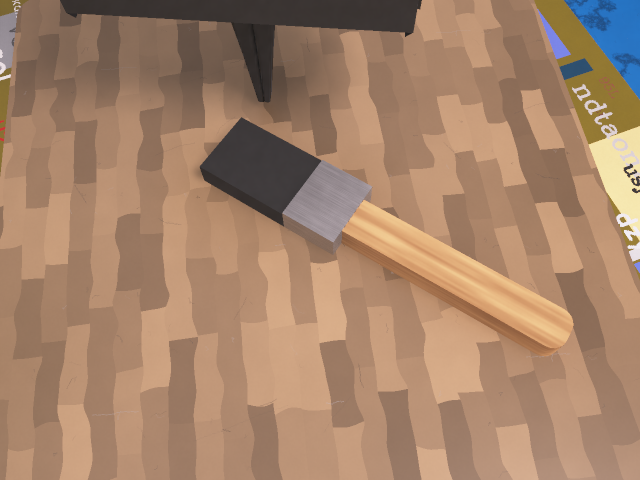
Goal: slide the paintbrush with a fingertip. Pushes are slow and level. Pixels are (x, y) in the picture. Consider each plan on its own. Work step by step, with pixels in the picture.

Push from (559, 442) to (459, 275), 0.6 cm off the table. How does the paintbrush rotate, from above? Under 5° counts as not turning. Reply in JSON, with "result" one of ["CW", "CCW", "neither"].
Center of mass: (359, 225)
Looking along the push, its line passes 2.7 cm right of the center of mass.
Pushing on the right turns it counterclockwise.
Answer: {"result": "CCW"}

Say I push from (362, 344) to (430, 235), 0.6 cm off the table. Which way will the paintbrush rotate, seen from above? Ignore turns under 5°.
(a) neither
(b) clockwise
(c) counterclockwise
Center of mass: (359, 225)
Looking along the push, its line passes 2.9 cm right of the center of mass.
Pushing on the right turns it counterclockwise.
Answer: c
